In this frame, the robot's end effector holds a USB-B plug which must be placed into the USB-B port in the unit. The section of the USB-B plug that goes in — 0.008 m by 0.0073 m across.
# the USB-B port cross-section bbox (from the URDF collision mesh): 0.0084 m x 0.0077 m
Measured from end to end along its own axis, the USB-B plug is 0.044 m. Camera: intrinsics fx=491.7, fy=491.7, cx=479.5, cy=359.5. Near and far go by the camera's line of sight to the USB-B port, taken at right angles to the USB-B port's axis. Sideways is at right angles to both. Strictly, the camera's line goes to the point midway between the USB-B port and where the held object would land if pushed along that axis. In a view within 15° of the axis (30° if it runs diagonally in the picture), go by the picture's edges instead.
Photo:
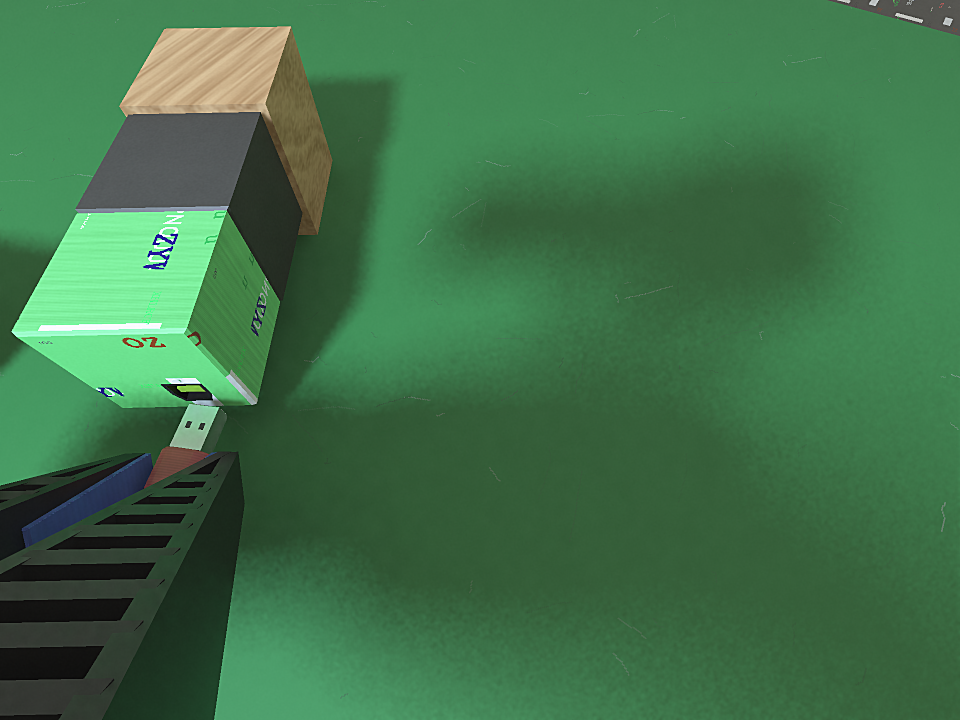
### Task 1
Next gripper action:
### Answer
Swing the USB-B plug's tail end 7.2° to the right and 5.6° nearer to the camera, pivoting on its tip. Shift the USB-B plug 5.8 mm to the left. Then guide it straight in.
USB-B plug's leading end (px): (211, 410)
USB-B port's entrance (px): (190, 392)
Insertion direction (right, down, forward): [-0.02, -0.86, 0.51]
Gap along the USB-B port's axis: 3.8 mm
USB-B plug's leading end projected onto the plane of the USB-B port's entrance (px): (214, 397)
